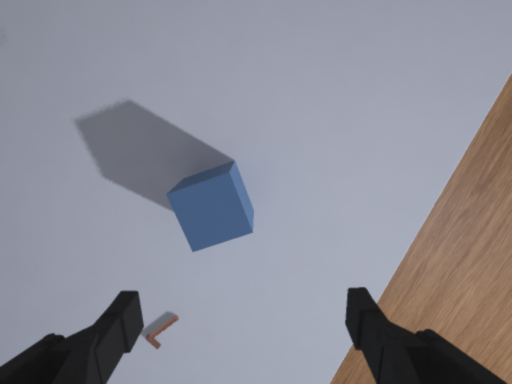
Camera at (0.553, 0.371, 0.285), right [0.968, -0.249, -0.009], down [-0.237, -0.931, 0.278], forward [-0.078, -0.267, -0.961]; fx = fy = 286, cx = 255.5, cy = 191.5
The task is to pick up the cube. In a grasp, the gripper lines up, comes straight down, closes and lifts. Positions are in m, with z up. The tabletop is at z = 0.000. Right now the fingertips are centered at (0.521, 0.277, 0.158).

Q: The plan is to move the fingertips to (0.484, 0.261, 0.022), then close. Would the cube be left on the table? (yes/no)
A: yes
